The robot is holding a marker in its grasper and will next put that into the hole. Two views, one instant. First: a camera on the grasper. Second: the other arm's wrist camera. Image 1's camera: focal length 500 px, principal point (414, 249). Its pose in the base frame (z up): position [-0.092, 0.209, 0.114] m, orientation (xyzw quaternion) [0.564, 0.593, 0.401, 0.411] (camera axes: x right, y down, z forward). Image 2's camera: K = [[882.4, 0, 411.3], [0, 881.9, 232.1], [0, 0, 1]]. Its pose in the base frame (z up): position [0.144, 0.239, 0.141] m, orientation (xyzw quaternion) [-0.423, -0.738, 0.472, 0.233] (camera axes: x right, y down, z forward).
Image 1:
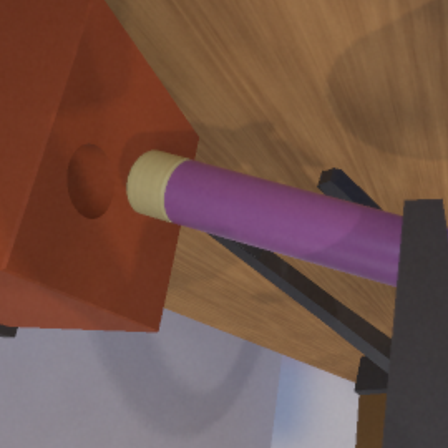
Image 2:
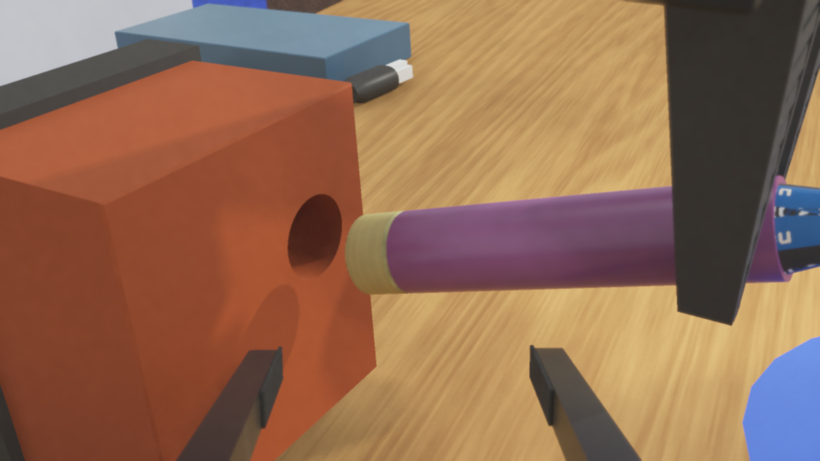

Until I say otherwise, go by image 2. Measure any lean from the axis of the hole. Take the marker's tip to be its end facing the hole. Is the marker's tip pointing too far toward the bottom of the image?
Yes

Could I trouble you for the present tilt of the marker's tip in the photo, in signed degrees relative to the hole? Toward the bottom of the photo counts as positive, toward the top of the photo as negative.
+14.3°

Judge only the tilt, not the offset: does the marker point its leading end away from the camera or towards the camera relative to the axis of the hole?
Away

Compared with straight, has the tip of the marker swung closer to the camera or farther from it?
farther

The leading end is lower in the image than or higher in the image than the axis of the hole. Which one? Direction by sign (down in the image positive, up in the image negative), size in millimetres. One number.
1.0

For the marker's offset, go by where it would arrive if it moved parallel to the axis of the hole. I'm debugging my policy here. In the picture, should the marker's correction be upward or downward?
Upward

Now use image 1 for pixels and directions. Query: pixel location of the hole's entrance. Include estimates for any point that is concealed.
(92, 181)

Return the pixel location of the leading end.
(147, 181)

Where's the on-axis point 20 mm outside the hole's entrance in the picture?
(175, 185)

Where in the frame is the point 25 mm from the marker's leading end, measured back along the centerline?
(240, 207)

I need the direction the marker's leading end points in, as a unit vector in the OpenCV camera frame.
[-0.96, -0.26, 0.13]

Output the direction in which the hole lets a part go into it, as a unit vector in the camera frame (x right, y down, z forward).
[-1.00, -0.04, -0.01]

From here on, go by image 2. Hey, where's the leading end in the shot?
(366, 254)

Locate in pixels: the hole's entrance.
(315, 236)

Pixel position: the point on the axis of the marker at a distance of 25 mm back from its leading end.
(475, 247)

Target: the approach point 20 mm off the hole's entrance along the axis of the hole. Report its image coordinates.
(396, 257)

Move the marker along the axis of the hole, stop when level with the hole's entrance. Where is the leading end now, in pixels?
(315, 241)

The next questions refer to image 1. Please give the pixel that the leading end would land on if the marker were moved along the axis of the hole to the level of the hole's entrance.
(94, 179)

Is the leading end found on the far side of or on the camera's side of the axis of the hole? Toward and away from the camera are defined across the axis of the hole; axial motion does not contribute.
Far side

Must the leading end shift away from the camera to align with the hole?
No
